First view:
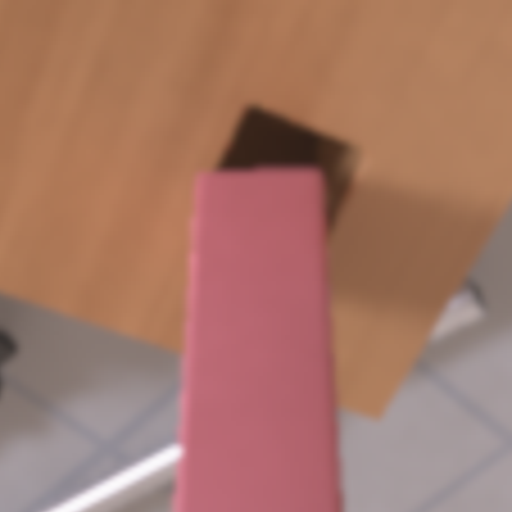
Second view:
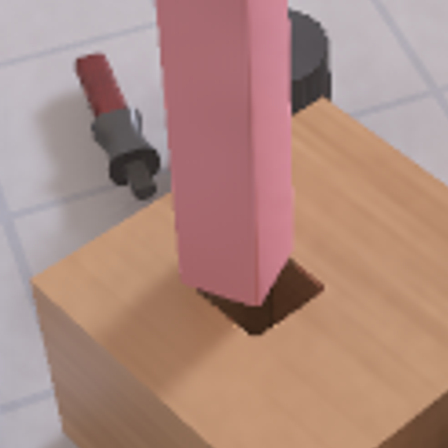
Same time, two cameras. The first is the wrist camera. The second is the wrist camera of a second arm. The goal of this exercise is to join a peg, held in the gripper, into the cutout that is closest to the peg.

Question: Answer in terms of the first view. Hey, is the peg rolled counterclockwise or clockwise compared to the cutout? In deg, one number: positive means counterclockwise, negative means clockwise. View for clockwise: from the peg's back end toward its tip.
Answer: 25
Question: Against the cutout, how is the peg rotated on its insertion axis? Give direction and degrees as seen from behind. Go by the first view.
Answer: Anticlockwise 25°
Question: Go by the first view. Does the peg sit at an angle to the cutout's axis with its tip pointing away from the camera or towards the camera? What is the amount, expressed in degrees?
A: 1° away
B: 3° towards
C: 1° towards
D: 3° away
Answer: D
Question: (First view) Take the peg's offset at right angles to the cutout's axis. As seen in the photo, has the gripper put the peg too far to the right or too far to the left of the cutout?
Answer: It has put it too far to the left.
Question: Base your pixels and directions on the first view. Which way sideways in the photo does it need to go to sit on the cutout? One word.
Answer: right
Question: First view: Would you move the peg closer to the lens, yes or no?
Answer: Yes
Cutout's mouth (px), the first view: [284, 180]
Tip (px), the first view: [262, 226]
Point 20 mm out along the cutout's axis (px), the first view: [282, 277]
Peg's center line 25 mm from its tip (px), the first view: [262, 343]
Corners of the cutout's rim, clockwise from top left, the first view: [249, 104], [368, 153], [317, 251], [201, 207]
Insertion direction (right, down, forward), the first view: [-0.08, -0.65, 0.75]
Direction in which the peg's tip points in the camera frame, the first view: [-0.10, -0.61, 0.78]
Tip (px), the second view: [237, 263]
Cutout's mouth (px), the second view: [260, 288]
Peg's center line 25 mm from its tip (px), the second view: [231, 160]
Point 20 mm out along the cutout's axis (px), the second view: [252, 204]
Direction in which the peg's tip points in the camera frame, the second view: [-0.08, 0.75, 0.66]
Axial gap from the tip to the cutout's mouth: 1.2 mm
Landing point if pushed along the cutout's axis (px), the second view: [238, 268]
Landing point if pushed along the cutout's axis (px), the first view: [262, 221]
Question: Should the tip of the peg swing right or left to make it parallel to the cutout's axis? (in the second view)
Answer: Right
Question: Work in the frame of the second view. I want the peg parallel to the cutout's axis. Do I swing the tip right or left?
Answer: Right
